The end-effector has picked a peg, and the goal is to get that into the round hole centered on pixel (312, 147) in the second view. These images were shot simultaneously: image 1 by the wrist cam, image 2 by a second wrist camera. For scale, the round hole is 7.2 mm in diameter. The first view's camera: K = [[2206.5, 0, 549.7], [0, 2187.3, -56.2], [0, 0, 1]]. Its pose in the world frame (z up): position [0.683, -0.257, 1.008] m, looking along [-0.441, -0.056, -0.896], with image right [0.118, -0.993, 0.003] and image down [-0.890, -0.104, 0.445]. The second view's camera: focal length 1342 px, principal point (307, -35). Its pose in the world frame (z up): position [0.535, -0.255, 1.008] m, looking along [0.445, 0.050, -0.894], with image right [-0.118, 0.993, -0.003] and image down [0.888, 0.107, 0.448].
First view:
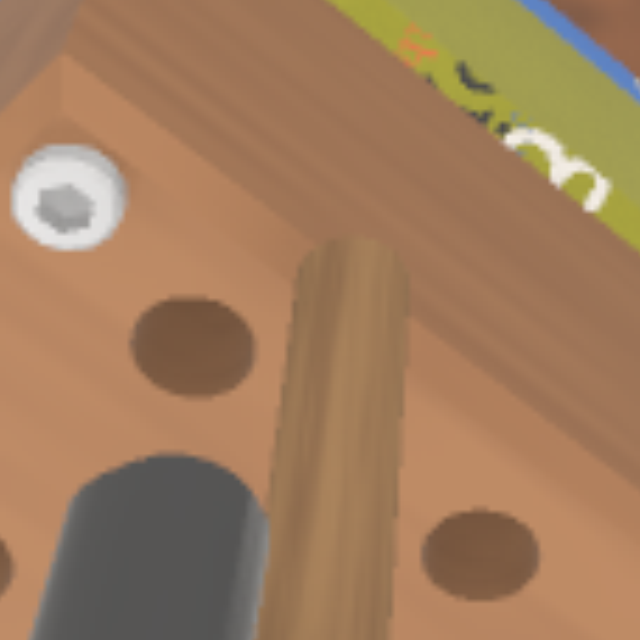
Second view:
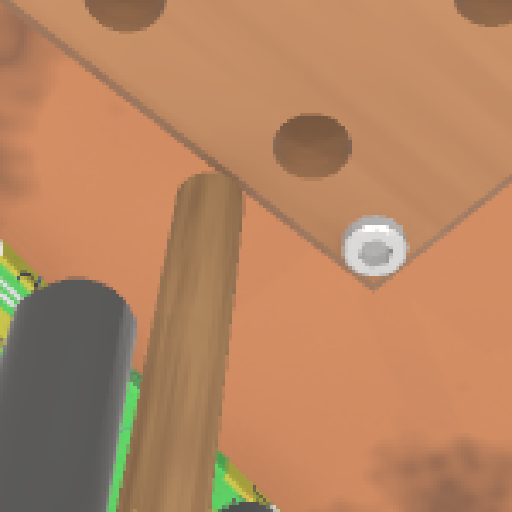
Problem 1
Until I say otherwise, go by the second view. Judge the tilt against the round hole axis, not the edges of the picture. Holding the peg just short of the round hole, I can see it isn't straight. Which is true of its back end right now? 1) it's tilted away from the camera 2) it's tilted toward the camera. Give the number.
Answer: 2
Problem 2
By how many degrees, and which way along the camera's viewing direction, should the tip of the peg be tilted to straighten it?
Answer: 2° toward the camera
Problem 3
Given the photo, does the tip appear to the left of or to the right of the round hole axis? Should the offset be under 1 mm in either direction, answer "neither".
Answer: left
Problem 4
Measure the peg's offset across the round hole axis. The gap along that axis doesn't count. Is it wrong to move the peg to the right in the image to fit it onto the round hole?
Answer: No
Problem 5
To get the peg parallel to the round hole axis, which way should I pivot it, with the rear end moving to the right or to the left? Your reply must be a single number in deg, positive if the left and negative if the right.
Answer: -1
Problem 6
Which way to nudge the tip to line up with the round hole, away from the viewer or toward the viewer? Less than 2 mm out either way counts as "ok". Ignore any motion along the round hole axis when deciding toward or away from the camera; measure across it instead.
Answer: toward
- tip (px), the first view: (353, 282)
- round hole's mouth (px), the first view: (193, 347)
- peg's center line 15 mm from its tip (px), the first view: (336, 464)
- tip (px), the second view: (210, 201)
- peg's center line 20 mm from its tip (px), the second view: (188, 347)
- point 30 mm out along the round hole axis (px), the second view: (312, 385)
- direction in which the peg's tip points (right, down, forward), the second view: [0.02, -0.42, 0.91]
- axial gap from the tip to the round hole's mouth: 1 mm
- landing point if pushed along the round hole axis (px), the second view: (211, 194)
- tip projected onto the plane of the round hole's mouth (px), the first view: (354, 271)
